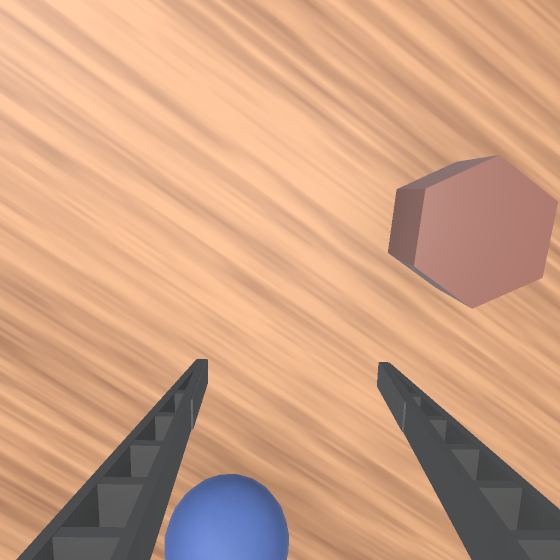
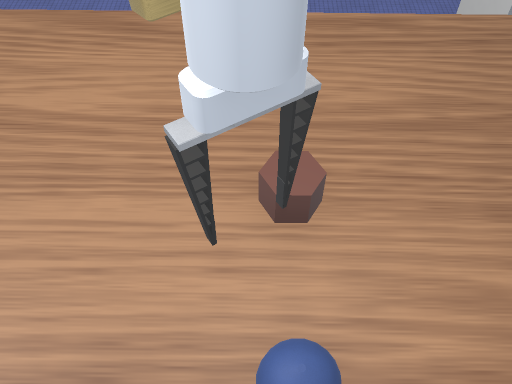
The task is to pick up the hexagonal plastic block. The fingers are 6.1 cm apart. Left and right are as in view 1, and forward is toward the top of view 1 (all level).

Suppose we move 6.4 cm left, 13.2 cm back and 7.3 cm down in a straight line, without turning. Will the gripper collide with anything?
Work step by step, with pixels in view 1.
Path of the gripper's tip: (293, 372) to (173, 544)
Height above the table: 8.2 cm to 0.9 cm
After 10.4 cm, a finger hits the ball at (267, 507).
Answer: Yes
